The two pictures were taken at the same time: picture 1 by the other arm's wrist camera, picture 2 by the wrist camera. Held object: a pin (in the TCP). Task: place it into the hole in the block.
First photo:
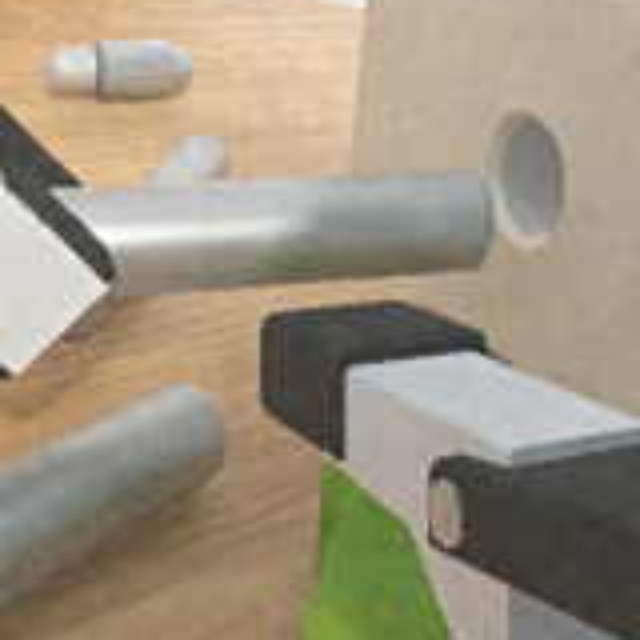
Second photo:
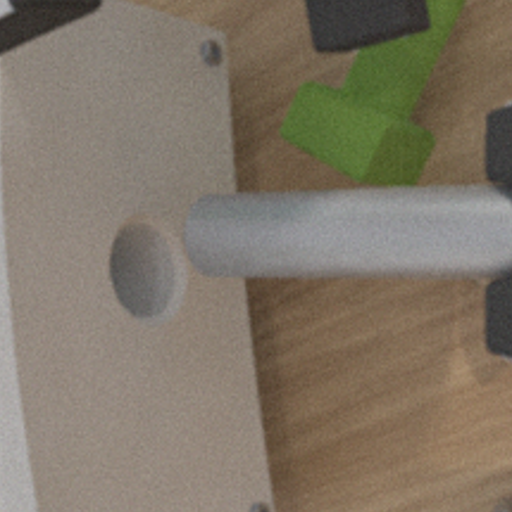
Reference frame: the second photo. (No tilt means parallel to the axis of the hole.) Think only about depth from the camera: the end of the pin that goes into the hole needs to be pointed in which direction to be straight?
Away from the camera
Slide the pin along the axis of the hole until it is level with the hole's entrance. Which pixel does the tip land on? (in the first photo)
(537, 215)
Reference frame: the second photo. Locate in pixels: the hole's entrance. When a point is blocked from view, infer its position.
(149, 269)
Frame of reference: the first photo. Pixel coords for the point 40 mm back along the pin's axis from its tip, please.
(170, 238)
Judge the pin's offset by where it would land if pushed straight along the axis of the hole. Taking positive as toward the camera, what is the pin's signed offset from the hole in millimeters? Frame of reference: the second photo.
-4 mm
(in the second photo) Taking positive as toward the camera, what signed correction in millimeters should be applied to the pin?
+4 mm
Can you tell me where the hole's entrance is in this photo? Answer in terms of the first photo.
(523, 179)
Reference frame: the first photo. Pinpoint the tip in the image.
(475, 218)
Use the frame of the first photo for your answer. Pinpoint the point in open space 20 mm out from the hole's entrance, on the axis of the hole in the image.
(393, 185)
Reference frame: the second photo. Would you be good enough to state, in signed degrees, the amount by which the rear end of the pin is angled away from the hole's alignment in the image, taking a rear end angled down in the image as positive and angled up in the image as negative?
+7.3°
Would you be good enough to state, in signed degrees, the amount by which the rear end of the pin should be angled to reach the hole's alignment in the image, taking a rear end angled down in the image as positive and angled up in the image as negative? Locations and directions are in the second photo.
-7.3°
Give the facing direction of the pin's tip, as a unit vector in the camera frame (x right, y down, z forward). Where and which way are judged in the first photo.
[0.95, -0.02, 0.30]
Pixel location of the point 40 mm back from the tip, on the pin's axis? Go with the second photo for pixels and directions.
(432, 232)
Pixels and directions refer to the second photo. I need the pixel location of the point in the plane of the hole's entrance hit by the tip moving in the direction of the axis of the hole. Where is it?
(161, 243)
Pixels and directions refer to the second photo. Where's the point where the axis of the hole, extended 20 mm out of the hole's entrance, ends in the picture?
(243, 253)
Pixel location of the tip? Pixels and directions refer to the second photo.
(205, 235)
